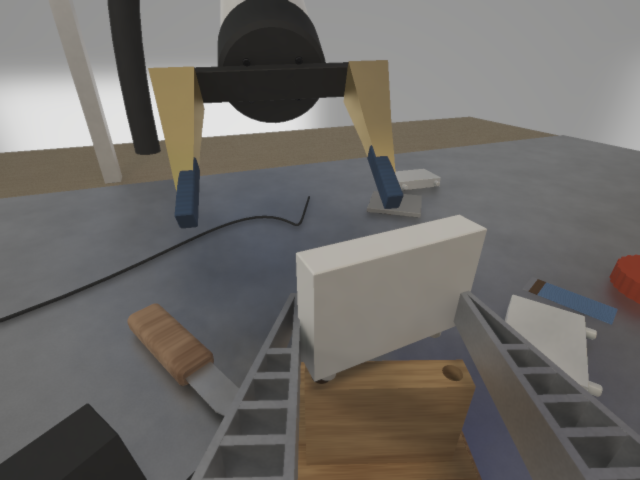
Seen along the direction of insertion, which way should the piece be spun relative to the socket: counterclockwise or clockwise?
It should be spun clockwise.

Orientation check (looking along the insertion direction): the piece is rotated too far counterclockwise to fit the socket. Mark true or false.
True

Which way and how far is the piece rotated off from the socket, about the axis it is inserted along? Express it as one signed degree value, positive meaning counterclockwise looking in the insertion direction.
+23.9°

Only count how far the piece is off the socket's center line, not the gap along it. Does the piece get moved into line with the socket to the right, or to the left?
right

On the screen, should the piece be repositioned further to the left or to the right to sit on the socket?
It should be repositioned further to the right.

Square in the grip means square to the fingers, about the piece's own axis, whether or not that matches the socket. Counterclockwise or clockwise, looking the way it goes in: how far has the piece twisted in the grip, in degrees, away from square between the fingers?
counterclockwise, 23.9 degrees

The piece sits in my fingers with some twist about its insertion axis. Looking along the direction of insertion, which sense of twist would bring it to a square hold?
Clockwise

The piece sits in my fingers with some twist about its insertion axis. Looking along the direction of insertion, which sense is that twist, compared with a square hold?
Counterclockwise

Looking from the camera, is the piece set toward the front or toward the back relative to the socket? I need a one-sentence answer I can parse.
It is set toward the back.

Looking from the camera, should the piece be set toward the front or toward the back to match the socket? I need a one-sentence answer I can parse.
It should be set toward the front.
